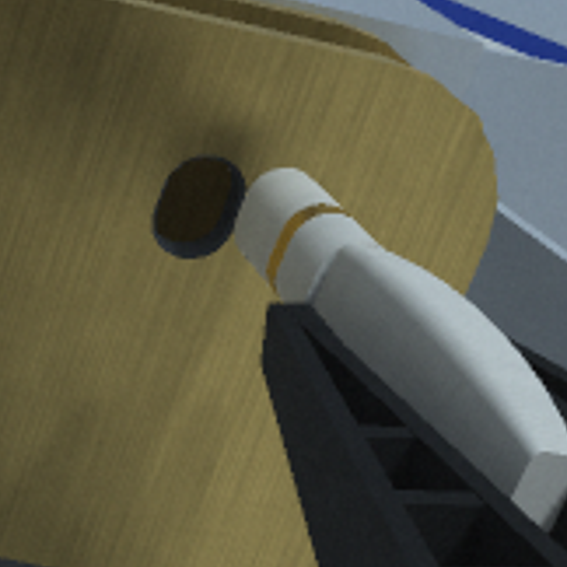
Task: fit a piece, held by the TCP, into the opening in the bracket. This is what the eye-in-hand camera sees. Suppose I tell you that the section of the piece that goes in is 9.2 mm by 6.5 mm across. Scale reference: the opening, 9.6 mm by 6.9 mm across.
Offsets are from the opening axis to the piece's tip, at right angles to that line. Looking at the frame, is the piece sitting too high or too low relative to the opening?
Too high

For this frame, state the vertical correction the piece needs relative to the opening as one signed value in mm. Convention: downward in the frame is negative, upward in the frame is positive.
-2.1 mm

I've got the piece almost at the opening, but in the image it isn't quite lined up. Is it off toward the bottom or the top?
top

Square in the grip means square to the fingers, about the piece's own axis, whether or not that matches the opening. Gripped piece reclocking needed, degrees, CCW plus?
+15°

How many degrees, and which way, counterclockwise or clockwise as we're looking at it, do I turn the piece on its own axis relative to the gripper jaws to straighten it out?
15 degrees counterclockwise

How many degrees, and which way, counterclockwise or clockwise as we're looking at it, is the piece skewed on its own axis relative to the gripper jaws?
15 degrees clockwise

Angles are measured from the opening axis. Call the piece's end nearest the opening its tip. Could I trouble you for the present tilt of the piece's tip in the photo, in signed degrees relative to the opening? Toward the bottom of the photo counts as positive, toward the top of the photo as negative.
-2°

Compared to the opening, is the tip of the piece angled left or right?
Left.

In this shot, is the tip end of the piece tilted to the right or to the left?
It's tilted to the left.

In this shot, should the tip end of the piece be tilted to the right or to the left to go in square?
It should be tilted to the right.

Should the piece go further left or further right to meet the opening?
left

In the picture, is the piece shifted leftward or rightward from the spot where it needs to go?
It's shifted rightward.
